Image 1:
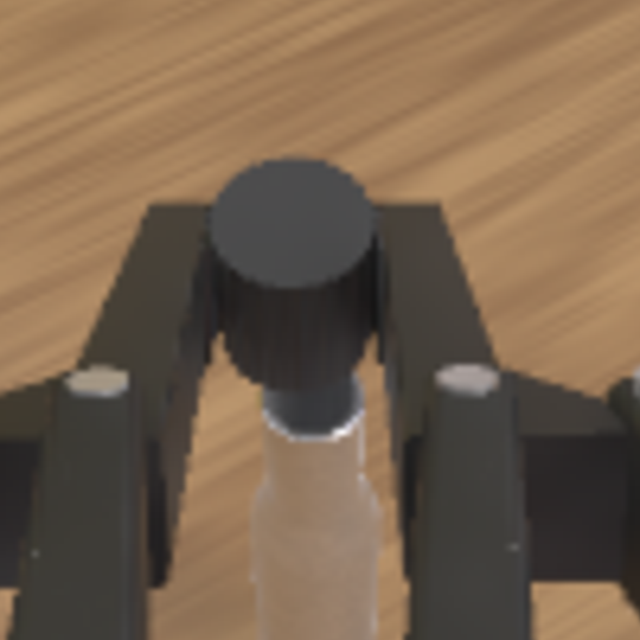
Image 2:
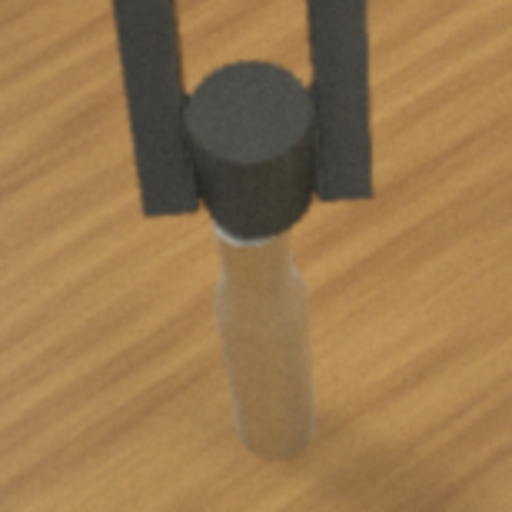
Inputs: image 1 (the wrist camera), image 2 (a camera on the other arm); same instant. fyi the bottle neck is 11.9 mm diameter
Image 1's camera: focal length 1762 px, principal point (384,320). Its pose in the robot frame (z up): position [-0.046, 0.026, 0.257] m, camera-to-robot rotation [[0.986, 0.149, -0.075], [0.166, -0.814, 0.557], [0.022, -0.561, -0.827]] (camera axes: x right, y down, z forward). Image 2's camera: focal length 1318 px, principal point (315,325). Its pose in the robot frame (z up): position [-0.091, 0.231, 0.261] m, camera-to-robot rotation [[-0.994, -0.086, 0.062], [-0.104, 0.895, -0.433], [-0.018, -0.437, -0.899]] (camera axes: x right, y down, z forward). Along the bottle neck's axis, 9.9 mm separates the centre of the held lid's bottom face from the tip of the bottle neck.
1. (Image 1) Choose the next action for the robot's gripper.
Move the held lid 2 mm to the right and 2 mm nearer to the camera. Then slide it straight on.
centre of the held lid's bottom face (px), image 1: (296,329)
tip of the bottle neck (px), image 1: (312,395)
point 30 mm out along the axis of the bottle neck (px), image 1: (309,236)
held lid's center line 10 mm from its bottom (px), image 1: (294,276)
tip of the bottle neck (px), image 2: (250,211)
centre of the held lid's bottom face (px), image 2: (258,189)
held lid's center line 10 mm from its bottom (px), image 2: (253,151)
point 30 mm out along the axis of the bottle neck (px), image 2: (235,95)
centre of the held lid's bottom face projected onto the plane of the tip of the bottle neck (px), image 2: (261,223)
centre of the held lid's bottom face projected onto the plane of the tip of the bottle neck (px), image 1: (298,378)
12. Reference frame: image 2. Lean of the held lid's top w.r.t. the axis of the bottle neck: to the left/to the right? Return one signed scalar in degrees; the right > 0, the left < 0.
0.0
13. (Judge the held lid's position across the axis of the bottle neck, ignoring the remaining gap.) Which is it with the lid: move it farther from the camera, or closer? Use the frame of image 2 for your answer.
Move it farther from the camera, 2 mm.
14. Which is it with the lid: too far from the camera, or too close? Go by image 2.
Too close to the camera, 2 mm.
